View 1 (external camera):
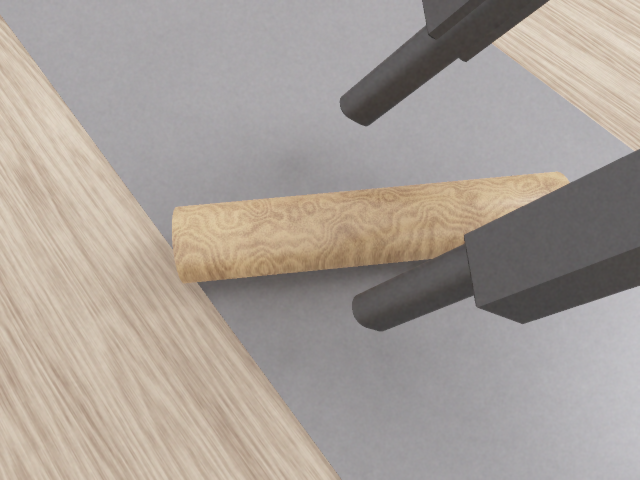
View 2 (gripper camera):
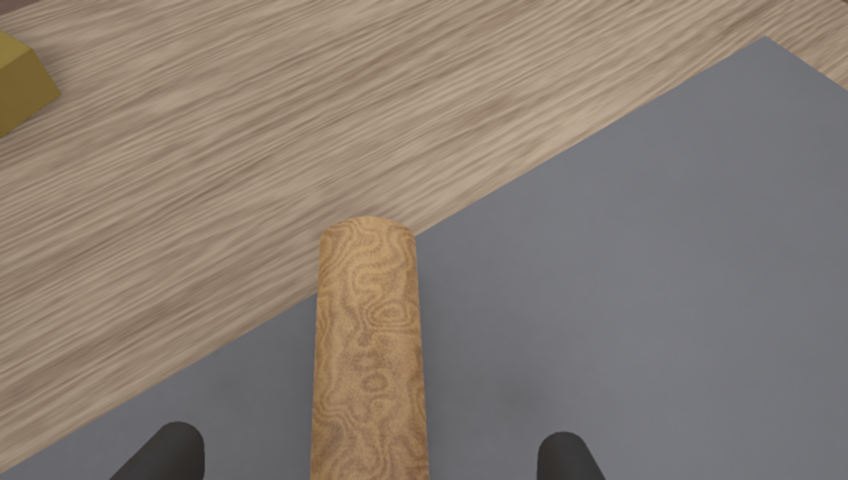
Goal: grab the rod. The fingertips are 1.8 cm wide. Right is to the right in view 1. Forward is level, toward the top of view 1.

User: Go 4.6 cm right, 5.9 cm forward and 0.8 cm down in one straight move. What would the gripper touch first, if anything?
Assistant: The rod
